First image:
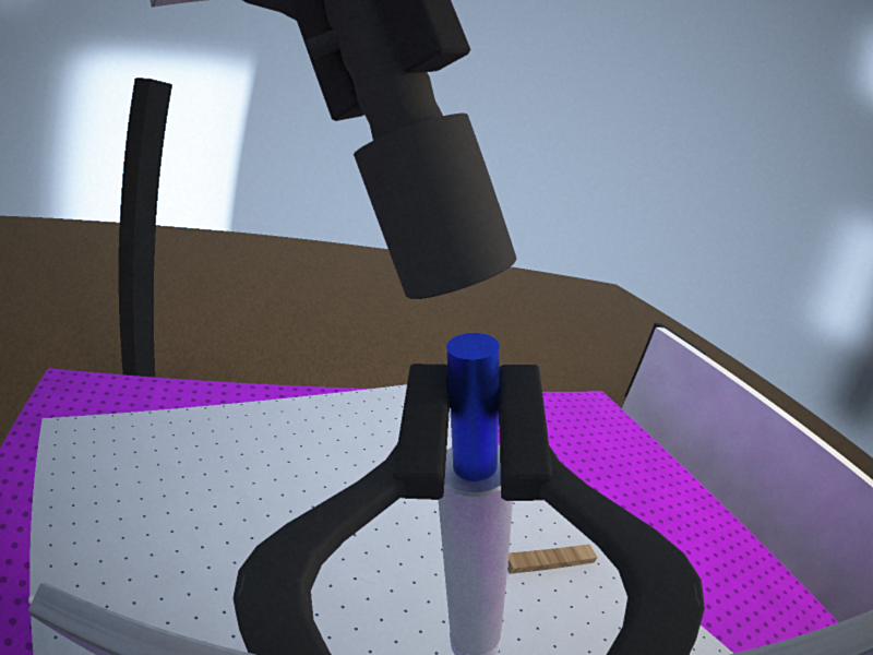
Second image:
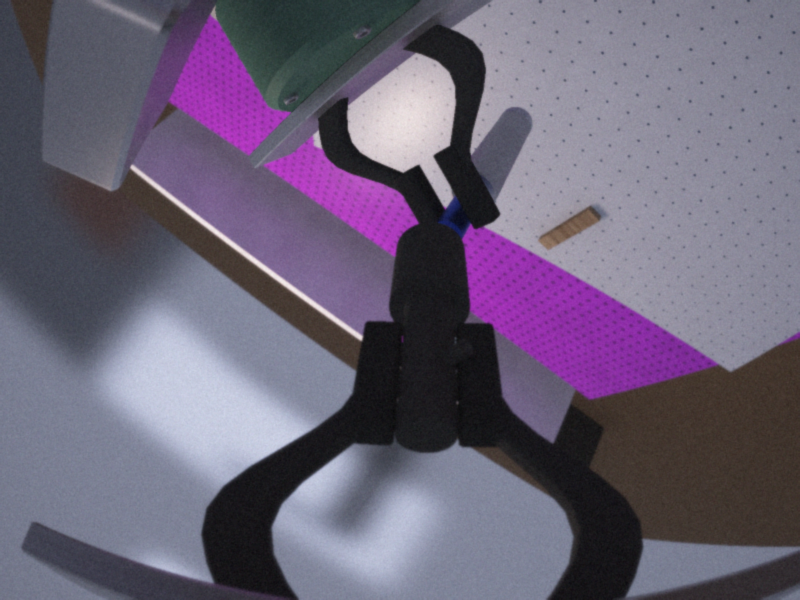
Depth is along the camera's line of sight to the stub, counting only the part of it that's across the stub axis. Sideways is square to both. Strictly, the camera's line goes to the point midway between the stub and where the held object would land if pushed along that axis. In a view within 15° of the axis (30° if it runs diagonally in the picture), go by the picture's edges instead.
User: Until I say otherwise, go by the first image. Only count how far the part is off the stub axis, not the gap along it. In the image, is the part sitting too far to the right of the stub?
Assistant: No
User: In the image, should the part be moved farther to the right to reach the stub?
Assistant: Yes
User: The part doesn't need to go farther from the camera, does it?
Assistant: Yes, it does.
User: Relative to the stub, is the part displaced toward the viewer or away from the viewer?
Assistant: Toward the viewer
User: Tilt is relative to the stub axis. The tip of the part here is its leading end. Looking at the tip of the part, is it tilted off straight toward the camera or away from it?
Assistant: Toward
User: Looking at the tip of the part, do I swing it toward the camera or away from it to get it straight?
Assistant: Away
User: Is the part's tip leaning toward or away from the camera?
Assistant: It's leaning toward the camera.
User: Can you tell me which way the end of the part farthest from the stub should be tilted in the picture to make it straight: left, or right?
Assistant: Right
